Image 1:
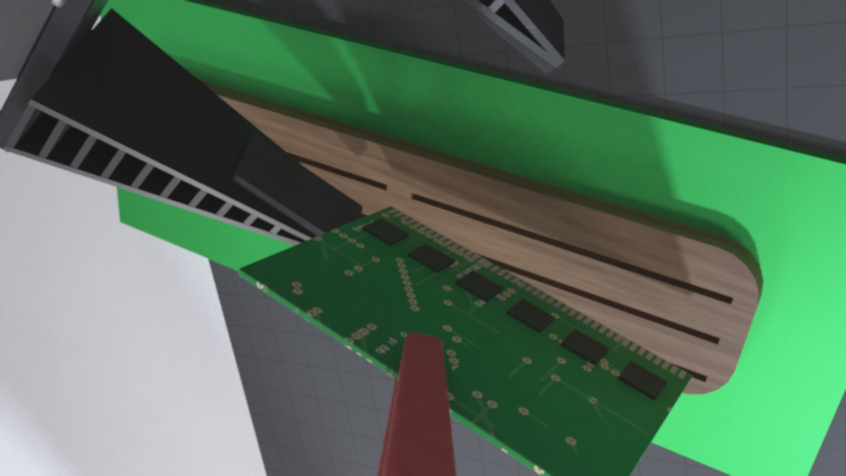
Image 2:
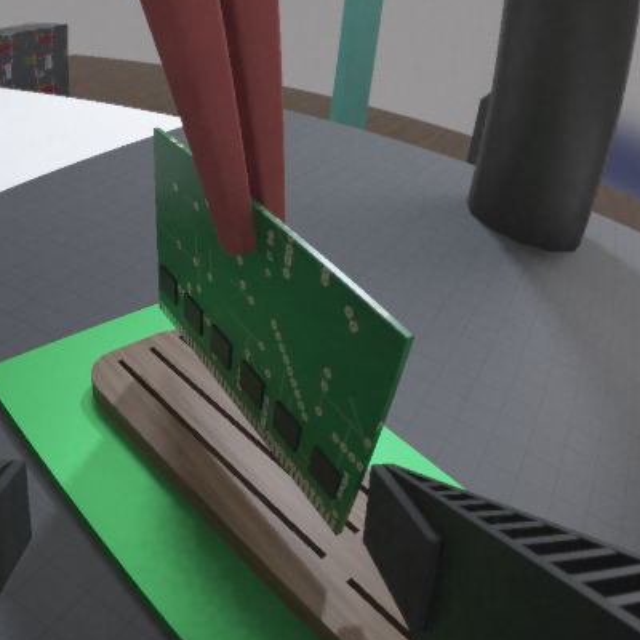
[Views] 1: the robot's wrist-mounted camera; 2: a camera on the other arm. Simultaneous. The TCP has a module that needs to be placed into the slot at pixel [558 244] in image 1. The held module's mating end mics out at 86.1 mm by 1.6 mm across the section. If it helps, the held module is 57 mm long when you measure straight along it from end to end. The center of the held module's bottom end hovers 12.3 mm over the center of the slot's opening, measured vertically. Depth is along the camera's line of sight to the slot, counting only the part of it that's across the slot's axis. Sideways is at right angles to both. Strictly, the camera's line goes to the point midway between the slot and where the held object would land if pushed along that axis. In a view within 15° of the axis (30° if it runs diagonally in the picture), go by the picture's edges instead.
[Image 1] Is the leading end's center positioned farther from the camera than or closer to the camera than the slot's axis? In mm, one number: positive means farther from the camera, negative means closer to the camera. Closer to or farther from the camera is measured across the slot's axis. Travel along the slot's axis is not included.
7.2
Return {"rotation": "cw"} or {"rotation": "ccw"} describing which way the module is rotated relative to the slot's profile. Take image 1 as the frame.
{"rotation": "cw"}
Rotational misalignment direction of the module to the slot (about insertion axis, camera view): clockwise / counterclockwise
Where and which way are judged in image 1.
clockwise
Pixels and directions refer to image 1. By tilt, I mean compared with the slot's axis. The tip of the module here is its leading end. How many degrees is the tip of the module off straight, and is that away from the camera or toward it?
3°, away from the camera
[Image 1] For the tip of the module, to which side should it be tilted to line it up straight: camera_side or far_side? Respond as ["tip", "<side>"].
["tip", "camera_side"]
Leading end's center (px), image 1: (528, 286)
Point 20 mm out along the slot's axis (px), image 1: (527, 276)
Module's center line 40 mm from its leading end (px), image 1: (446, 347)
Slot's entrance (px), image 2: (207, 445)
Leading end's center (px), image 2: (237, 403)
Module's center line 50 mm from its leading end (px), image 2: (251, 231)
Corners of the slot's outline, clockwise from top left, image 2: (119, 364), (125, 362), (322, 550), (316, 554)
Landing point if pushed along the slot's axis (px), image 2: (233, 438)
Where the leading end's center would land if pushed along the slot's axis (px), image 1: (546, 266)
